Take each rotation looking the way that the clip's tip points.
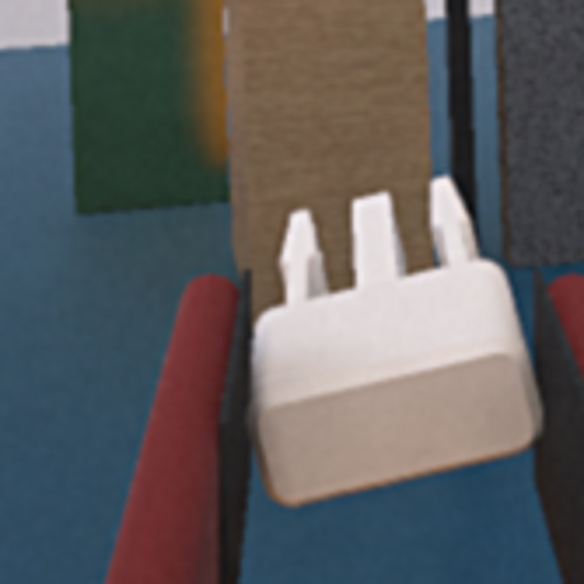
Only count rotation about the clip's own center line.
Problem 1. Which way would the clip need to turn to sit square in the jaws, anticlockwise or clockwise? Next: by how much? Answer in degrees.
clockwise, 14 degrees
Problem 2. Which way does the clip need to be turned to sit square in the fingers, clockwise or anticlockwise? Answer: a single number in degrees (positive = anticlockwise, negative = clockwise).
-14
